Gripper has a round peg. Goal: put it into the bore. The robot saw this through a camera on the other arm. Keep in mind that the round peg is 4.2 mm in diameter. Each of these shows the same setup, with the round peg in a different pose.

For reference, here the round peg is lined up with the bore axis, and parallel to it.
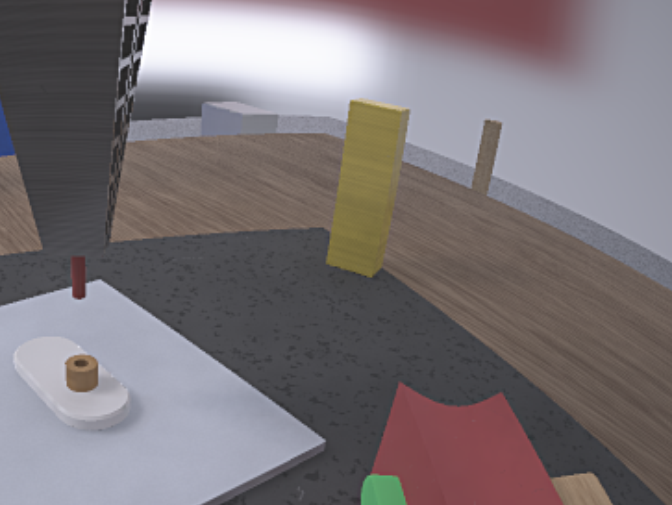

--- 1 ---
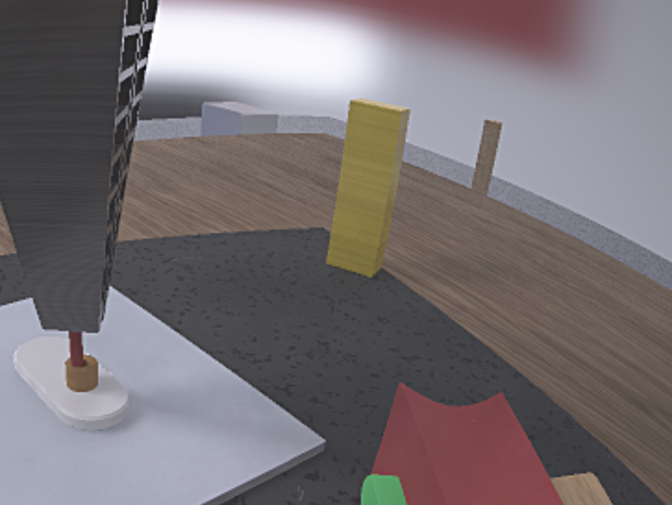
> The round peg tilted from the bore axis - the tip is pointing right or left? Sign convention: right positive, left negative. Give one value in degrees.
+1
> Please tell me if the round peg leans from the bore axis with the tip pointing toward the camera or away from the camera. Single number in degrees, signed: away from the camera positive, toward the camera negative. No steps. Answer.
+2

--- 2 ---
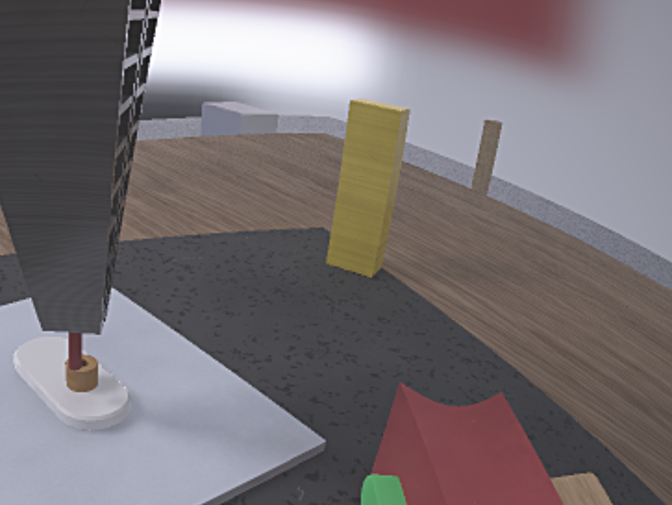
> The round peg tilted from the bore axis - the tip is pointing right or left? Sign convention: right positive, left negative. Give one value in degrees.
-3
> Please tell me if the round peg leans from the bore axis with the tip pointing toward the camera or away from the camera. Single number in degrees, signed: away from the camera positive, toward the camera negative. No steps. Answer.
+2

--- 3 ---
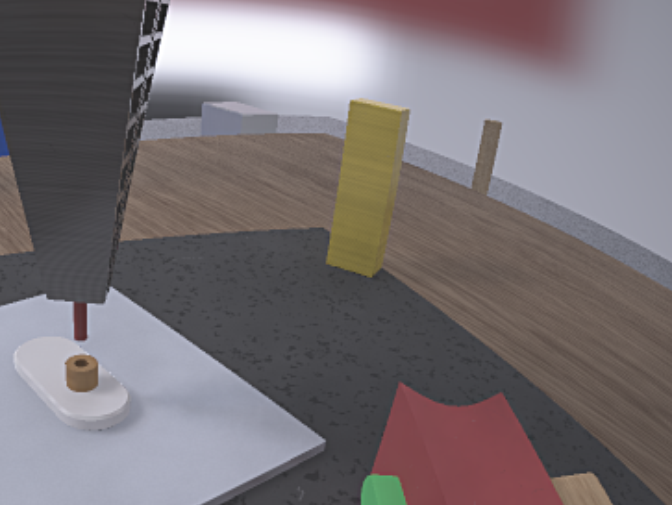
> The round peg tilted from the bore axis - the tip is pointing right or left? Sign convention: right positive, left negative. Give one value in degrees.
0
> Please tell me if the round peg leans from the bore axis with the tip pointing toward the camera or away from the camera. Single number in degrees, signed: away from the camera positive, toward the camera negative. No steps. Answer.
0

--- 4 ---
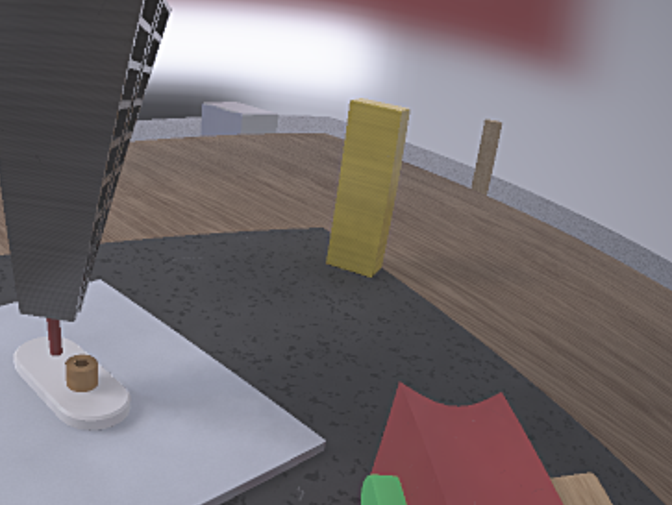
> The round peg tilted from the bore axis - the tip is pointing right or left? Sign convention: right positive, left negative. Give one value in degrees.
+2
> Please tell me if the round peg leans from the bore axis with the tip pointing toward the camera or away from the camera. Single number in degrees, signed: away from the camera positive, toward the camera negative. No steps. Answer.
-1

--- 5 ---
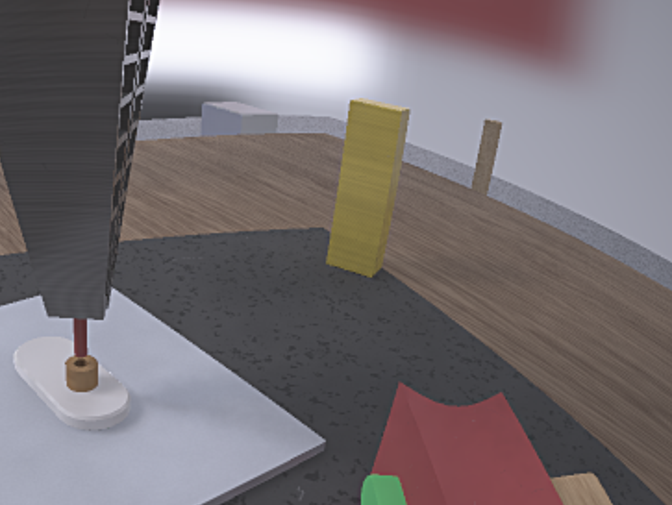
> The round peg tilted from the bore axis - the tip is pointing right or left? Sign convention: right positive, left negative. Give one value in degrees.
0
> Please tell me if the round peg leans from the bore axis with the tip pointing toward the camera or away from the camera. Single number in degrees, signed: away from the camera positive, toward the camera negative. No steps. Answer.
-2

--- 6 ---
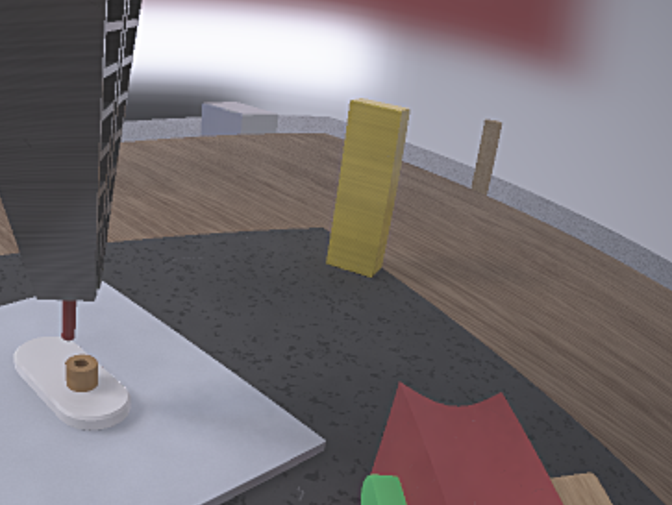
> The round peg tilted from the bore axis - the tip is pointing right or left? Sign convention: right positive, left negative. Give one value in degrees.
-4
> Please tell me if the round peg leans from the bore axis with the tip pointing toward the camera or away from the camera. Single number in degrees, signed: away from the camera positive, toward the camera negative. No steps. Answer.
+1

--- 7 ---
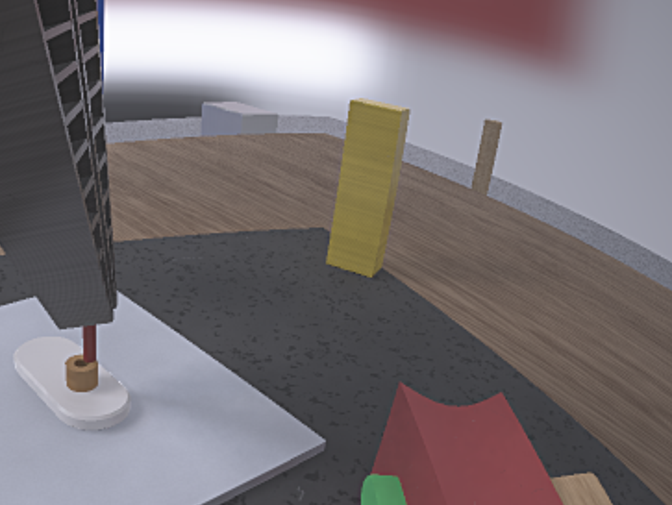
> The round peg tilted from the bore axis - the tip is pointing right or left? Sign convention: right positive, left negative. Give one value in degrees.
0
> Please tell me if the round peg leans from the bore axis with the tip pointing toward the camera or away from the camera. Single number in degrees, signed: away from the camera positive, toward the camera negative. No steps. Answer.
0
